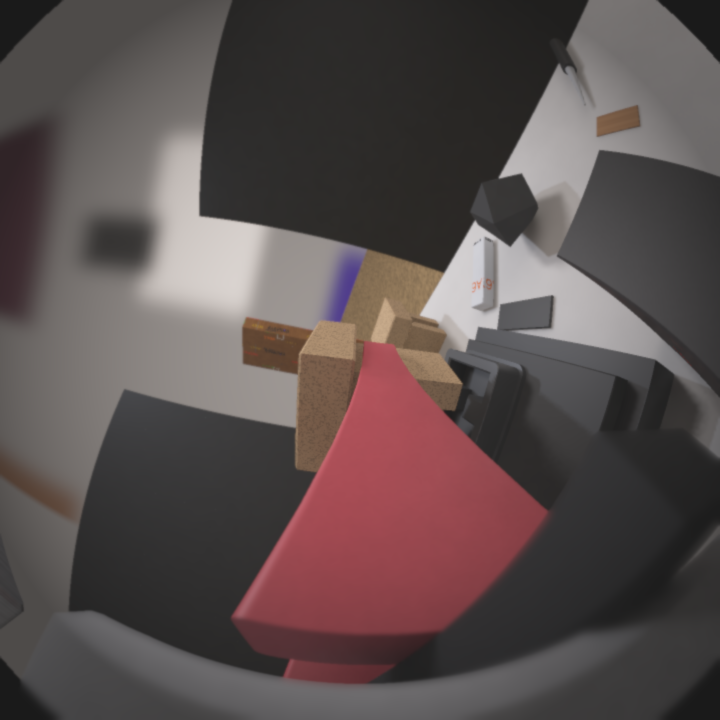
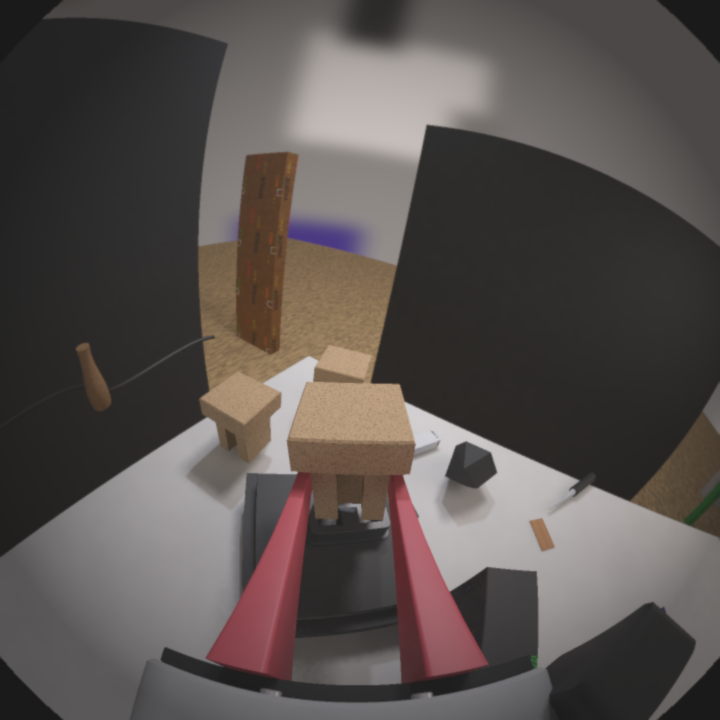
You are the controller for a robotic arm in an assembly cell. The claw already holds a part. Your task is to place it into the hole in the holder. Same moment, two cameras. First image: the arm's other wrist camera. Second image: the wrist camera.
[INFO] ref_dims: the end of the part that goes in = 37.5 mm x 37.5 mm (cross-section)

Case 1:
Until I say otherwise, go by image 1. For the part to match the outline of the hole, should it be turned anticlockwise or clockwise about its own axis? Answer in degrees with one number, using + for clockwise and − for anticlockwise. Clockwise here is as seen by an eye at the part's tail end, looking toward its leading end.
-11.5
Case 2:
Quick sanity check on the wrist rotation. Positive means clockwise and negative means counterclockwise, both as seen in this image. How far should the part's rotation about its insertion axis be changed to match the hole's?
-11.5°
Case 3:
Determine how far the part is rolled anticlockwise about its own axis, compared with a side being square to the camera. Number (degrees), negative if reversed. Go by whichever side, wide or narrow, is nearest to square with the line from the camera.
-26.9
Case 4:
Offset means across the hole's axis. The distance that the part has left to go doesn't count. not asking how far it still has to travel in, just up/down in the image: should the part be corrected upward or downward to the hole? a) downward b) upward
b
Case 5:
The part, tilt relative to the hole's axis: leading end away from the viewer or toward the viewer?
Toward
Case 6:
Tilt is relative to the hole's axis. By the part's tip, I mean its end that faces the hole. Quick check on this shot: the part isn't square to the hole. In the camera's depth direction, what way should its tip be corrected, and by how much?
Away from the camera, 10.9°
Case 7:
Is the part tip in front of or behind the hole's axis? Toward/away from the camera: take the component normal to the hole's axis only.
In front
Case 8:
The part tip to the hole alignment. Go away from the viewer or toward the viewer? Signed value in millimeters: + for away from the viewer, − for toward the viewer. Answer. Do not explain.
6.6
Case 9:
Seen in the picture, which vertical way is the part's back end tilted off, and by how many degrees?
Down, 3.3°
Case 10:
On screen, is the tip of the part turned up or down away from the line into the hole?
up
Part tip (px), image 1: (440, 403)
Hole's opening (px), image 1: (457, 401)
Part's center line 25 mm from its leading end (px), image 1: (389, 397)
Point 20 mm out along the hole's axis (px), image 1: (423, 395)
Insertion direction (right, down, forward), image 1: [0.96, 0.19, 0.23]
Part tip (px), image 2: (349, 495)
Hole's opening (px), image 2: (345, 497)
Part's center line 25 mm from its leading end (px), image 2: (350, 465)
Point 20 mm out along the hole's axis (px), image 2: (350, 480)
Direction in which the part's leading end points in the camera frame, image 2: [-0.04, 0.92, 0.38]
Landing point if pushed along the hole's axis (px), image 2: (346, 506)
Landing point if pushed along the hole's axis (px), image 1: (463, 406)
